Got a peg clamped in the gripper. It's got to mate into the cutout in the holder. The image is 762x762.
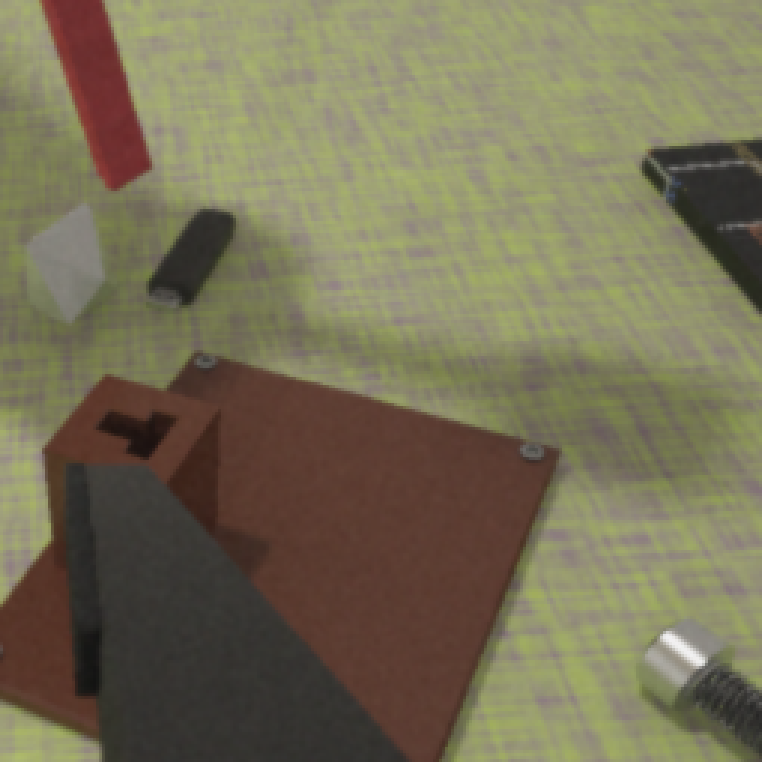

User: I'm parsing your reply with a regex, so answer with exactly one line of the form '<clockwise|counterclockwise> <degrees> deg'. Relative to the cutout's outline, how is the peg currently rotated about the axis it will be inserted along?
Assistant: clockwise 26 deg
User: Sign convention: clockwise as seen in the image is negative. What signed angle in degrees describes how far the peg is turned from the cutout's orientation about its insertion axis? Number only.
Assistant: -26
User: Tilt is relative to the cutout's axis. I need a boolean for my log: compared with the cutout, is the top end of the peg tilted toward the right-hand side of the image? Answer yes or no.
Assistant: no
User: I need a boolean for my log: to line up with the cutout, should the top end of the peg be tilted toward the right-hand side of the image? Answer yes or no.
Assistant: yes
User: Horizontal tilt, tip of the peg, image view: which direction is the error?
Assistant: Right
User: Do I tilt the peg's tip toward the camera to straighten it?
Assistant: No.
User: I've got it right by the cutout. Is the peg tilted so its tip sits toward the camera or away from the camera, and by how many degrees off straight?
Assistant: Tip toward the camera, 8°
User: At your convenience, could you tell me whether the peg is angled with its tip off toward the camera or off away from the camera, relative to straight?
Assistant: Toward
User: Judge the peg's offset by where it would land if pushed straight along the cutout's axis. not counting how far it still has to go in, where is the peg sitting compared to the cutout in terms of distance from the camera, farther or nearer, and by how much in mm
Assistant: farther, 76 mm
